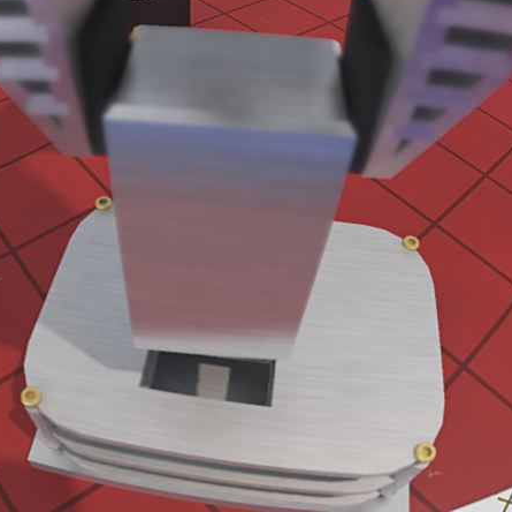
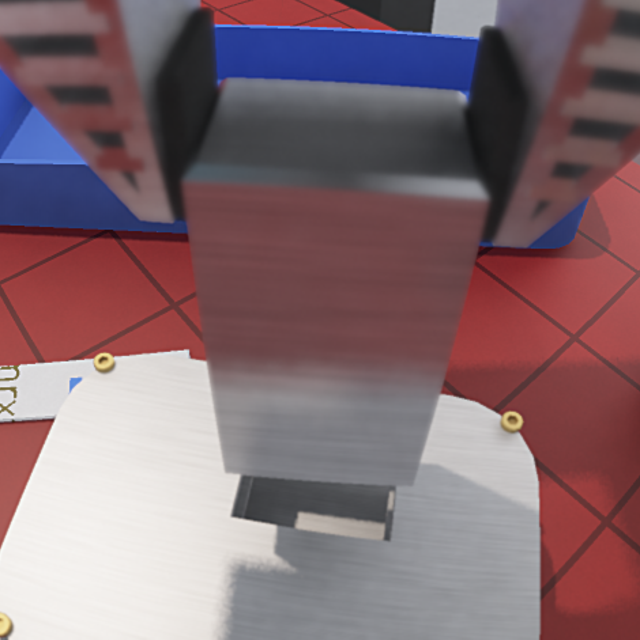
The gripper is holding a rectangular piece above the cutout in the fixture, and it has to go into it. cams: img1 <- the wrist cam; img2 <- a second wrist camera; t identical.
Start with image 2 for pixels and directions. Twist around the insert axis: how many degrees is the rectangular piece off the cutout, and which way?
5°, counterclockwise
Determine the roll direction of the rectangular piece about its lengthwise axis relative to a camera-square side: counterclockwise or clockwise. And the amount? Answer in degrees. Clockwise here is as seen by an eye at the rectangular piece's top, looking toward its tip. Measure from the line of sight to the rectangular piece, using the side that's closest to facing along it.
1 degree clockwise
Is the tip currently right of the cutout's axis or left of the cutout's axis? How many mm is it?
0.0 mm
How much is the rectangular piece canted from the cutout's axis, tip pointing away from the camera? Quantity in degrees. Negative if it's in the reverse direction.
-2
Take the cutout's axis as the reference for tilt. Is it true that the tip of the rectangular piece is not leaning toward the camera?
No
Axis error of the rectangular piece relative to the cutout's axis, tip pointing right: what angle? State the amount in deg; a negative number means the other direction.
1
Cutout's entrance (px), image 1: x=211, y=358
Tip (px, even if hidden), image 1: x=214, y=312
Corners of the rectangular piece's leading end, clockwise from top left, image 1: x=154, y=270, x=281, y=280, x=281, y=357, x=141, y=345
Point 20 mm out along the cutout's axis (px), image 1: x=214, y=311
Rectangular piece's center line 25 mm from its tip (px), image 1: x=221, y=235
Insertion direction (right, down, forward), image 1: [-0.02, 0.74, 0.68]
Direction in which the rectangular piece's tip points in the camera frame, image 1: [-0.03, 0.71, 0.70]
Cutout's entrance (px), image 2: x=318, y=481
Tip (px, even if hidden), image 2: x=322, y=431
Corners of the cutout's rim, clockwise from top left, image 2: x=252, y=425, x=400, y=446, x=390, y=541, x=229, y=517
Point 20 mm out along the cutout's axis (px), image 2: x=322, y=428
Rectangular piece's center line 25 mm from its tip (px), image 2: x=328, y=333
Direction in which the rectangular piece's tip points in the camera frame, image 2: [-0.01, 0.76, 0.65]
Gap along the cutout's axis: 19.4 mm
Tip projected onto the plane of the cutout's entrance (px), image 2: x=318, y=482
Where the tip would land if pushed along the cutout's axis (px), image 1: x=211, y=357
